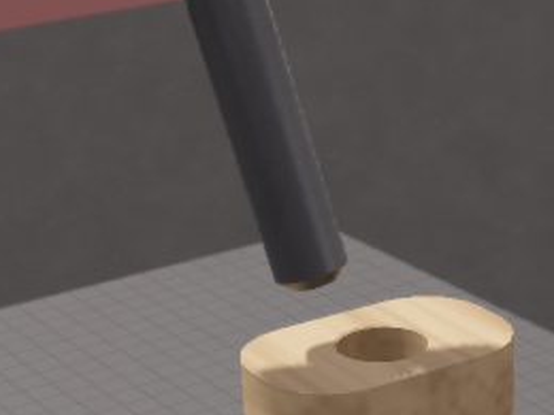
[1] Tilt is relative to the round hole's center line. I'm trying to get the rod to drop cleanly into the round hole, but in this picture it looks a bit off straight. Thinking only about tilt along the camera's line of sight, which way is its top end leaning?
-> Away from the camera
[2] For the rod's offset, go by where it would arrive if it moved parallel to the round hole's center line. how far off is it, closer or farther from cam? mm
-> closer, 2.0 mm
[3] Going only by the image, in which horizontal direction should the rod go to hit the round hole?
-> Rightward
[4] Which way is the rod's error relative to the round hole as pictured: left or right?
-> Left
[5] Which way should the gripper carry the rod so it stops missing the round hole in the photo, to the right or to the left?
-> It should carry it to the right.
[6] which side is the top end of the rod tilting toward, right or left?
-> left
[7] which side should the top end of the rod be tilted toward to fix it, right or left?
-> right
